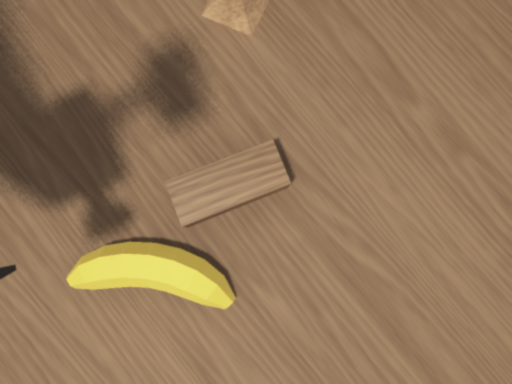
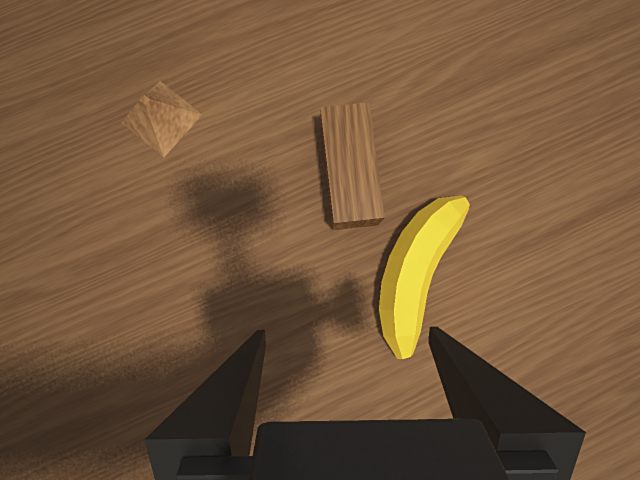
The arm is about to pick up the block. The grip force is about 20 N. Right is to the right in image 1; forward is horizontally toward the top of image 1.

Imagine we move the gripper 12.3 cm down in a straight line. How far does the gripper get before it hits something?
About 9.9 cm
